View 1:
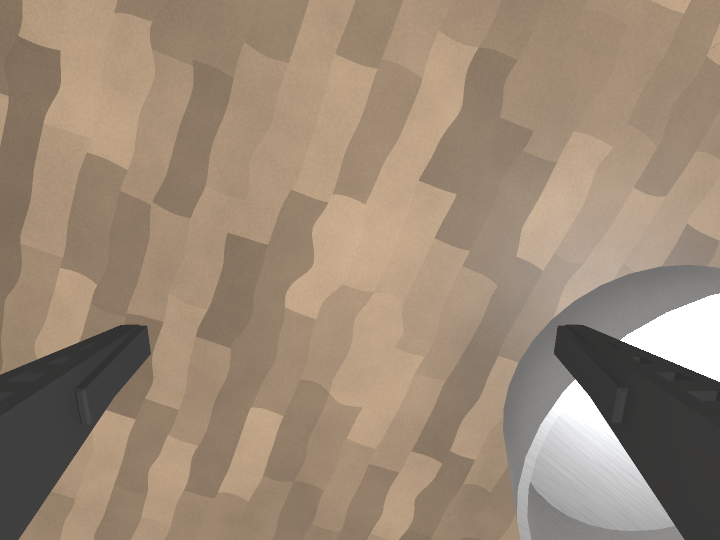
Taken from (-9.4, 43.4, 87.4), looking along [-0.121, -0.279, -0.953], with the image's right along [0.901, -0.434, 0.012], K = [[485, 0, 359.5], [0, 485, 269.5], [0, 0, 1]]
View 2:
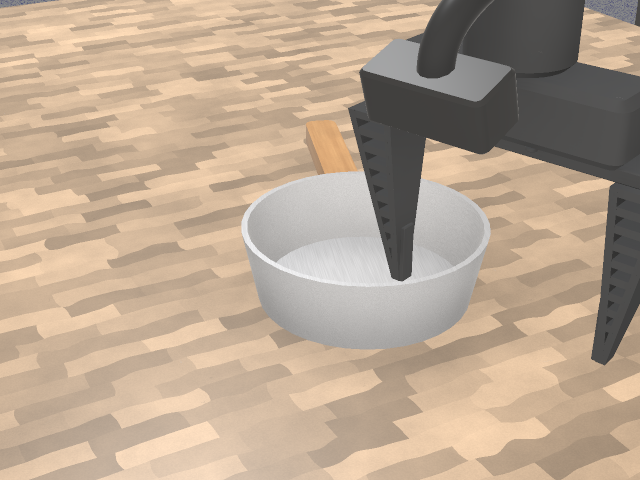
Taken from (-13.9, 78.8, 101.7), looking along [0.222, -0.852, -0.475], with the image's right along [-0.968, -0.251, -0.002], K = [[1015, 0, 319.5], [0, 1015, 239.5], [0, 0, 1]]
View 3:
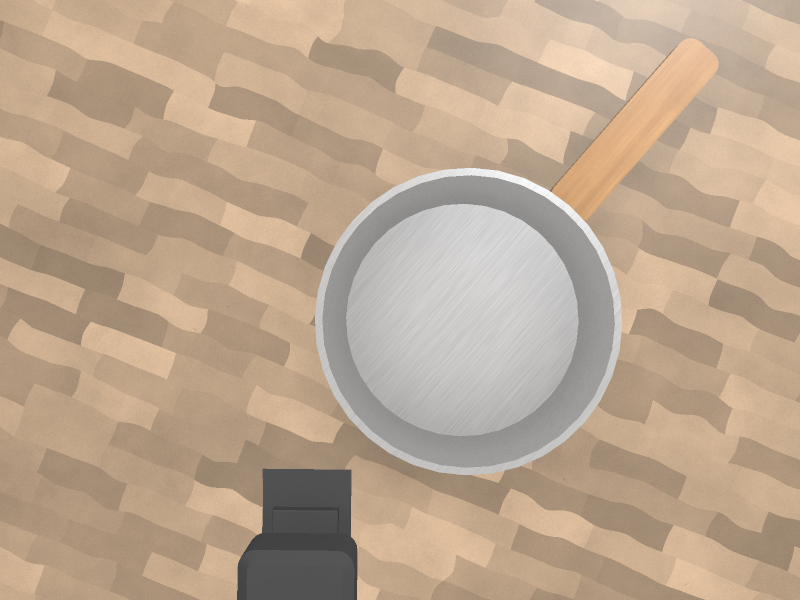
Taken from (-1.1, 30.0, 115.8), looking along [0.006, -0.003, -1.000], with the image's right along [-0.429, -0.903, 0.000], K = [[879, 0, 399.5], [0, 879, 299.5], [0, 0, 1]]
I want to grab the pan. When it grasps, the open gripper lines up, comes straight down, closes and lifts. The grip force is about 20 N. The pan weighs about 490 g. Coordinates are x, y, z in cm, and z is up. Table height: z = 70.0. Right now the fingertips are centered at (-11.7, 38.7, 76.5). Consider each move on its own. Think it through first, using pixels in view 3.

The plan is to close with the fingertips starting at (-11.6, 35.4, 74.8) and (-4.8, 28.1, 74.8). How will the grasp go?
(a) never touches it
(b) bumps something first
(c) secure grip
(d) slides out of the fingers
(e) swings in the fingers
Open fingertips: (391, 558) and (471, 358)
Their height above the table: 4.8 cm
Way in: clear.
Between the pads: nothing. They close 0.3 cm short of it.
Answer: a

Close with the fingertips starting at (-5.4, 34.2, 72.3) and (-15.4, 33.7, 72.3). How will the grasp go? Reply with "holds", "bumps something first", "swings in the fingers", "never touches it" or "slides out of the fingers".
Open fingertips: (359, 420) and (456, 599)
Their height above the table: 2.3 cm
Way in: a finger hits the pan at (358, 425).
Answer: bumps something first
